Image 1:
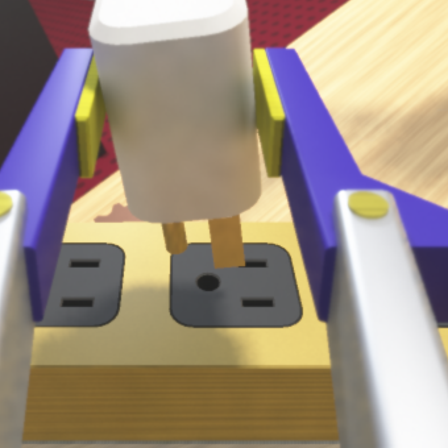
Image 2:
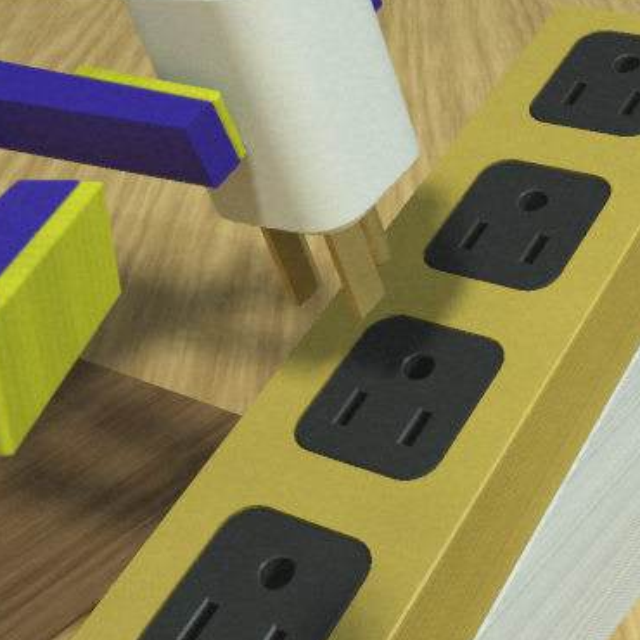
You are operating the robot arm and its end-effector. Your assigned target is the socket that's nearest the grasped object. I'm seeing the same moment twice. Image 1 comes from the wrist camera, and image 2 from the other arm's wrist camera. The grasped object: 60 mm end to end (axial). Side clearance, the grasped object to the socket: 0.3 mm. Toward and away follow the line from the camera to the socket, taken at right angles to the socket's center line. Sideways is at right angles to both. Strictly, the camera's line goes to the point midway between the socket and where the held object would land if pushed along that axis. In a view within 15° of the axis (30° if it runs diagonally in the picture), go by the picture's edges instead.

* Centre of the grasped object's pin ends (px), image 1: x=204, y=245
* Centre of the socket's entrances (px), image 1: x=233, y=281
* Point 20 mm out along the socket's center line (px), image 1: x=236, y=212
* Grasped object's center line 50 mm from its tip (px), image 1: x=173, y=41
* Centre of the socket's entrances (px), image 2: x=399, y=392
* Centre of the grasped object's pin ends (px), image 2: x=358, y=281
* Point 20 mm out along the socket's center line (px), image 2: x=364, y=310
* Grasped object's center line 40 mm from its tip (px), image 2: x=275, y=65
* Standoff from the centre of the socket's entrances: 16.8 mm
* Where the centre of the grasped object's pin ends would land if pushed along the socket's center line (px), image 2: x=387, y=349
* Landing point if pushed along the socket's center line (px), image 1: x=202, y=304
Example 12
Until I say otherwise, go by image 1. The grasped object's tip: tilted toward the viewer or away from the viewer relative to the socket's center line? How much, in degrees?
Away, 6 degrees
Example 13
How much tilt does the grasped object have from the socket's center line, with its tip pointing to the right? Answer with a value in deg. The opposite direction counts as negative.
7
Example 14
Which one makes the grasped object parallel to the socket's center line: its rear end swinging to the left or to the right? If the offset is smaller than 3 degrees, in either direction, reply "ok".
Right
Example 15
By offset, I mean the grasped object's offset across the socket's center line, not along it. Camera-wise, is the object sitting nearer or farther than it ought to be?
nearer
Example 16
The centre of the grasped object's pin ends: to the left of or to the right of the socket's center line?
Left
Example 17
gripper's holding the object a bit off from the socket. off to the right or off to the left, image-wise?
to the left
